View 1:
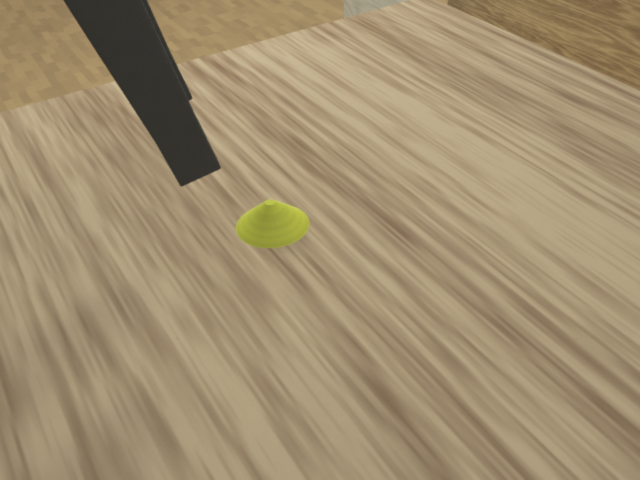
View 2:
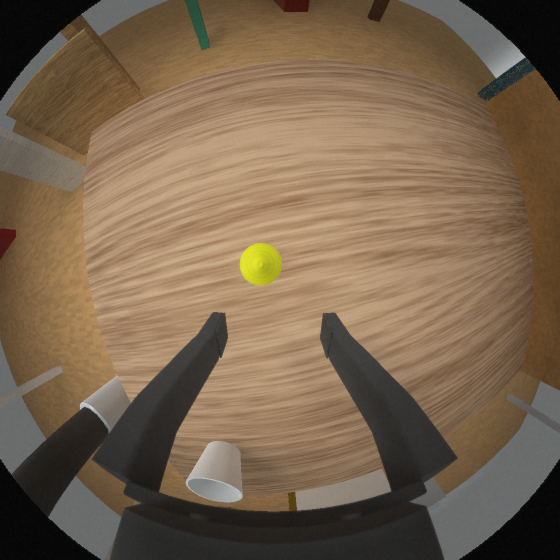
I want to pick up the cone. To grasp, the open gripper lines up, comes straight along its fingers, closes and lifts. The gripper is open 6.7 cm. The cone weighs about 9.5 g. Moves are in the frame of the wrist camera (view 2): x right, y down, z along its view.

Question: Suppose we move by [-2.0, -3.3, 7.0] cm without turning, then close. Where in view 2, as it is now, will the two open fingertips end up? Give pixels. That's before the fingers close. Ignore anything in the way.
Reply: [225, 279] and [289, 280]

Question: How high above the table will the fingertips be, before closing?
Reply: 0.7 cm

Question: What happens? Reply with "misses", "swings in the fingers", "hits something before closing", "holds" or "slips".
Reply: slips

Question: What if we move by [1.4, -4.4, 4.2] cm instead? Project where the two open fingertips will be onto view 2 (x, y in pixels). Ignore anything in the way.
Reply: [253, 266] and [328, 267]

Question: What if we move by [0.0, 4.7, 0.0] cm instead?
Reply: [230, 383] and [318, 383]

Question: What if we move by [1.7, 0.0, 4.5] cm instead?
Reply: [257, 315] and [329, 314]

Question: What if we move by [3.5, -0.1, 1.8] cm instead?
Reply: [276, 319] and [357, 317]
